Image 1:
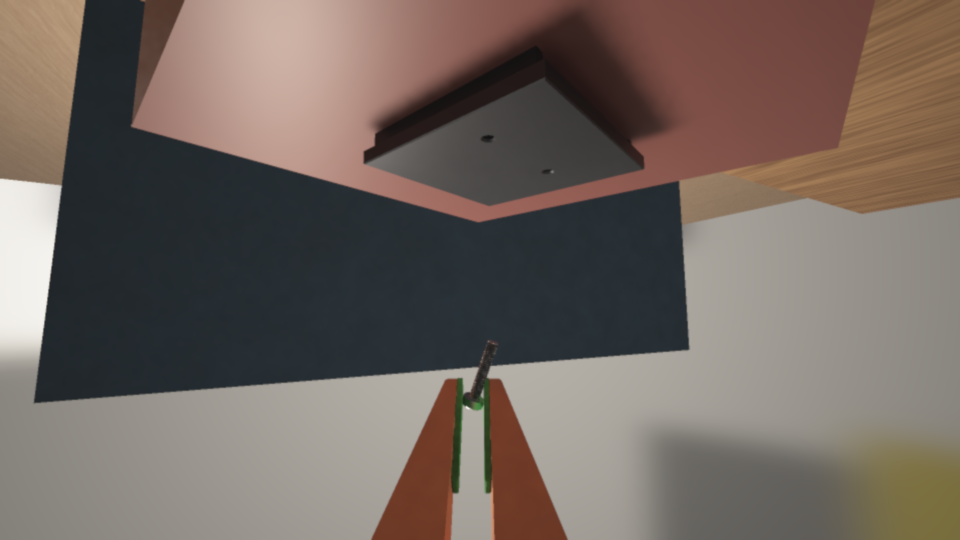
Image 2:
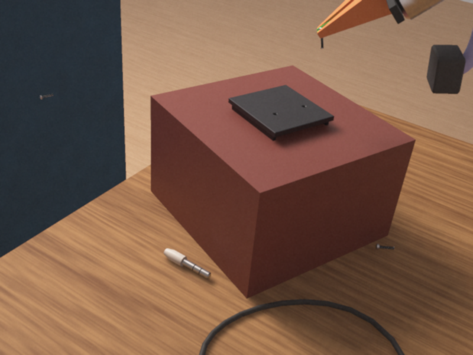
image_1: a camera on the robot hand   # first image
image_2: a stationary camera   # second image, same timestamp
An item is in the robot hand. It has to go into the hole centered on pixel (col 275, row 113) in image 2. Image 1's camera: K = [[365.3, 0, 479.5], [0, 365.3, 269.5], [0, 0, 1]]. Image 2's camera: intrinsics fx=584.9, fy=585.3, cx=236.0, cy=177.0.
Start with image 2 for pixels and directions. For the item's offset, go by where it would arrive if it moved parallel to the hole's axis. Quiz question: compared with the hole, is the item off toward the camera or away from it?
Away from it
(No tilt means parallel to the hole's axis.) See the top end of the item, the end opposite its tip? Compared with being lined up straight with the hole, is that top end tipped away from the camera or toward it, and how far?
Away from the camera, 18 degrees.
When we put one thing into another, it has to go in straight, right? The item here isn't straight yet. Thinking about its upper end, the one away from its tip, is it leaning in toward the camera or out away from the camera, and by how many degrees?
Out away from the camera, 18 degrees.
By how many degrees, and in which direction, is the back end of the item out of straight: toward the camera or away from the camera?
18°, away from the camera
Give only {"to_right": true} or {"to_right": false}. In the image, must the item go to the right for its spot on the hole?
{"to_right": false}
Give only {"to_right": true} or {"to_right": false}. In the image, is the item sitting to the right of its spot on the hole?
{"to_right": true}
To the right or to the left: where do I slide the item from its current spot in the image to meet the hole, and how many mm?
To the left, 32.8 mm
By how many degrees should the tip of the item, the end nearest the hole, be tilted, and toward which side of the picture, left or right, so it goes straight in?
9° to the left
